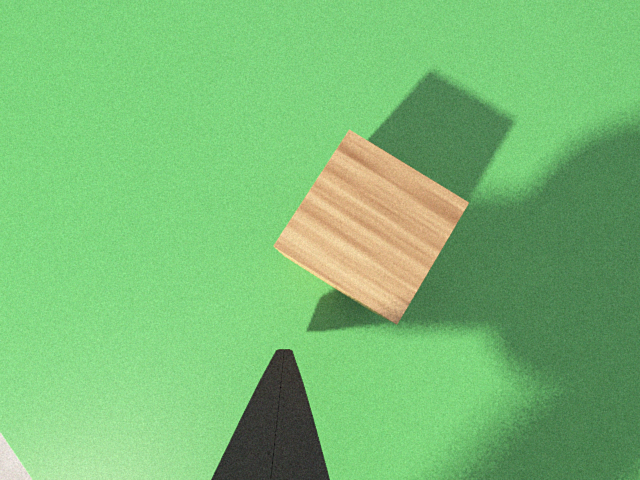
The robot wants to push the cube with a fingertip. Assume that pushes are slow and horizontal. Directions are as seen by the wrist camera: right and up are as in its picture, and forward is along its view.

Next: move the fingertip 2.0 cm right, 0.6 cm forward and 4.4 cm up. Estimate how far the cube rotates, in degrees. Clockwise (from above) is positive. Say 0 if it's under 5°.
15
